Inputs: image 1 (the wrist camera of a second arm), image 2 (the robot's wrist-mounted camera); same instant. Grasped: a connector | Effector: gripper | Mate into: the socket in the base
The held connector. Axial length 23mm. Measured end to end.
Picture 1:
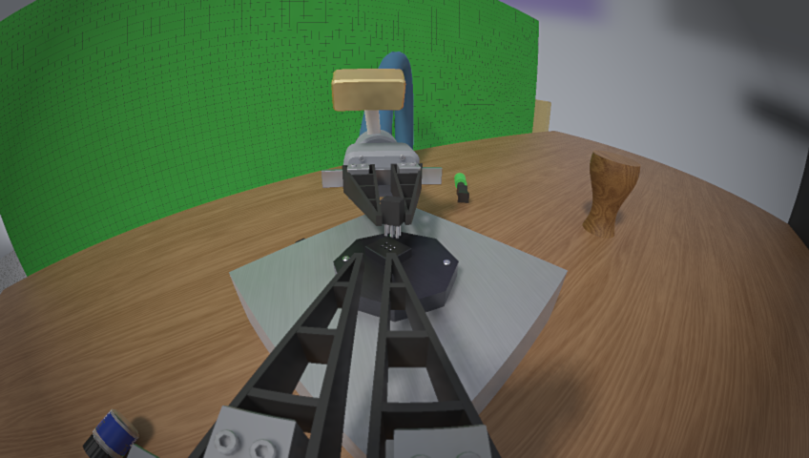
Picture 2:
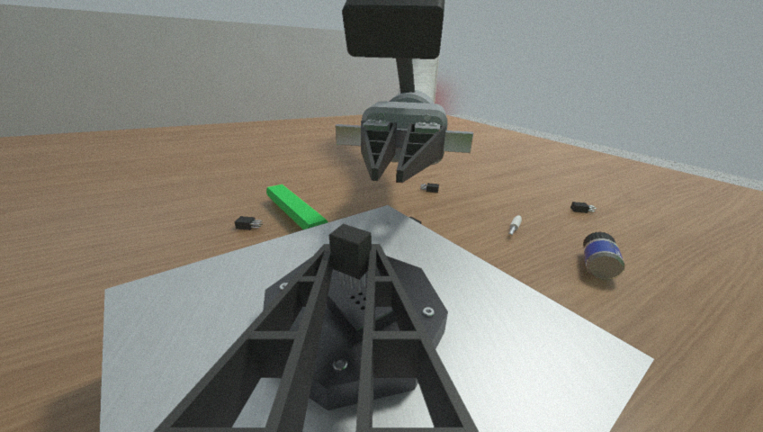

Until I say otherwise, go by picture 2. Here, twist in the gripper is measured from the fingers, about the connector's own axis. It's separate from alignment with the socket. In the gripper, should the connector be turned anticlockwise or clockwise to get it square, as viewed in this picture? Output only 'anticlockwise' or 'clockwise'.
anticlockwise
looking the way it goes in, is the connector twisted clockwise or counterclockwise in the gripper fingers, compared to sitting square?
clockwise
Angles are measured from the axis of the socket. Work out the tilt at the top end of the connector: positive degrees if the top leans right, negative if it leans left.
-1.6°
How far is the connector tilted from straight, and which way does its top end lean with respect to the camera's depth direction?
3.1 degrees, top end toward the camera
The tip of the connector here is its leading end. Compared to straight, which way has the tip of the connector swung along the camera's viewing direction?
Away from the camera
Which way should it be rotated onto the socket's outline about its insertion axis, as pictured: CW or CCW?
CW
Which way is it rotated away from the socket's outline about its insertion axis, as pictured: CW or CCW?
CCW
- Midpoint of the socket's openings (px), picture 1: (388, 247)
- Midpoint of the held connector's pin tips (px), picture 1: (392, 235)
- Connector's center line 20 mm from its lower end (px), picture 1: (392, 203)
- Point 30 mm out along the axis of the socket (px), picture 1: (386, 201)
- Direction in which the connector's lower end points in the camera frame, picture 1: [-0.01, 0.90, 0.43]
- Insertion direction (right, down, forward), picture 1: [0.00, 0.88, 0.48]
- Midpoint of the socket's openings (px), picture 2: (361, 300)
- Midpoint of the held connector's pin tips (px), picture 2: (352, 285)
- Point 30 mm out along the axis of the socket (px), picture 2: (361, 232)
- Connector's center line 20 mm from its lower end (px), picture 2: (350, 240)
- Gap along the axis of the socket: 8 mm
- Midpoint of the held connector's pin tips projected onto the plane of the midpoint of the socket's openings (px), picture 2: (353, 301)
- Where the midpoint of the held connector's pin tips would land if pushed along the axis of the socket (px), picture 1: (393, 246)
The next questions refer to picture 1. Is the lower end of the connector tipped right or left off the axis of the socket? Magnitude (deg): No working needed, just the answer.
Left, 1.0°
